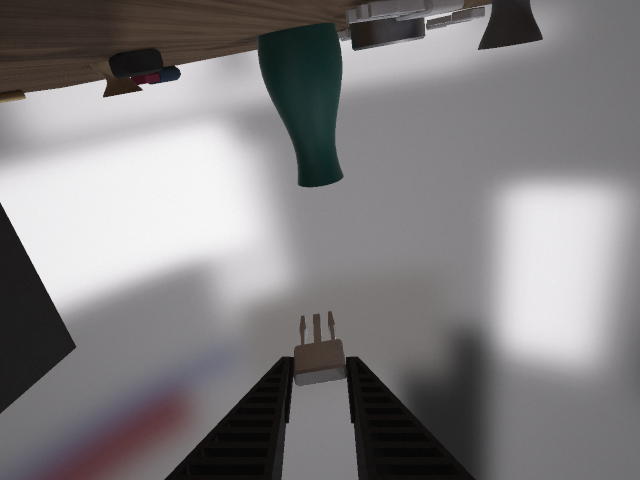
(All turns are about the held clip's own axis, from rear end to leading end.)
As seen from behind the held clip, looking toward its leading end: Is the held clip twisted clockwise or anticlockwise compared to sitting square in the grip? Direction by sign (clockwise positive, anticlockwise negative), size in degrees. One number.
-9.5

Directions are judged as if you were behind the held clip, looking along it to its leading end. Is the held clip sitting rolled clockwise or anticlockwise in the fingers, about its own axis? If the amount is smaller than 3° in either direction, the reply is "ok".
Anticlockwise

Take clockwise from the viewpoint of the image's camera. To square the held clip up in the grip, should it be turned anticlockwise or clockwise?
Clockwise

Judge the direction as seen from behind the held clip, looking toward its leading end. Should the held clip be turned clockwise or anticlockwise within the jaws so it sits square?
Clockwise

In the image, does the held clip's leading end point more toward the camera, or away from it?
Away
